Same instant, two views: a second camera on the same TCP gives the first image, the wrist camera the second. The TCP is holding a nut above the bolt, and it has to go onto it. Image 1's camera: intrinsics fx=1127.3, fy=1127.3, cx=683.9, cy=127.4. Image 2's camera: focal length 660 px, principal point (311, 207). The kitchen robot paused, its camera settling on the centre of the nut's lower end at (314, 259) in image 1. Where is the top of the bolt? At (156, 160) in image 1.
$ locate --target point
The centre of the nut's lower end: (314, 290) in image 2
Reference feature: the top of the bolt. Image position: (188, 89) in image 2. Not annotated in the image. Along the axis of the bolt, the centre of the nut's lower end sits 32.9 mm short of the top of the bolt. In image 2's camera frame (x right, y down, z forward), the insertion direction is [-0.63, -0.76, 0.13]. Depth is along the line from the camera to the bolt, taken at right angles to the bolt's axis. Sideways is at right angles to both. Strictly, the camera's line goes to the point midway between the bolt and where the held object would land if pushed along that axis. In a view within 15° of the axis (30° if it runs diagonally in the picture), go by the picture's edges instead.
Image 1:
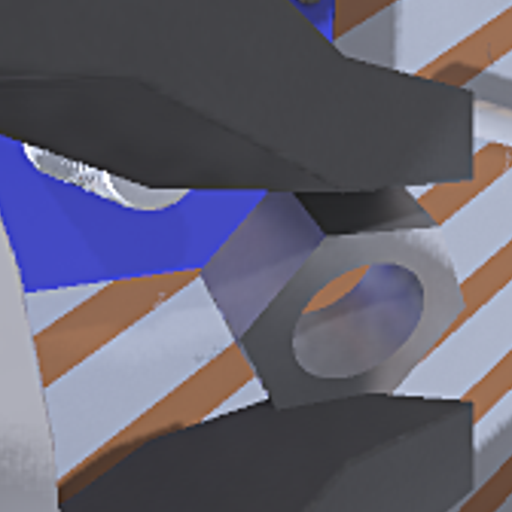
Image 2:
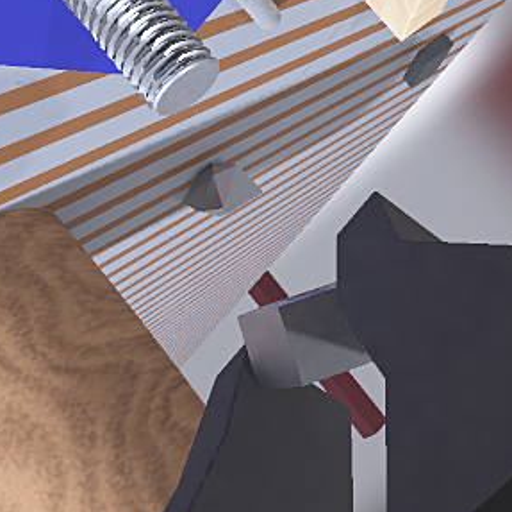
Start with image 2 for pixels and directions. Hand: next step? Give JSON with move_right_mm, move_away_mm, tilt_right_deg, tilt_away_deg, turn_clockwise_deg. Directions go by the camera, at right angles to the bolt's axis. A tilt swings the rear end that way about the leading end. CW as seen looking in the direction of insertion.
{"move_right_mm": 4.0, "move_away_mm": -1.8, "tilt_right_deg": 21, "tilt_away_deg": -3, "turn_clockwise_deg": 0}
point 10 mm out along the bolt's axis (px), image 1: (199, 175)
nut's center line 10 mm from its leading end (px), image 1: (360, 320)
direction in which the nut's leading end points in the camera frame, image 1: [-0.62, -0.48, 0.63]
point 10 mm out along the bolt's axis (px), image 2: (231, 143)
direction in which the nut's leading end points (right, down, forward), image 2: [-0.31, -0.94, 0.10]
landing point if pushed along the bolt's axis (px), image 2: (169, 110)
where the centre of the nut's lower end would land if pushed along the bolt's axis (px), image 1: (155, 198)
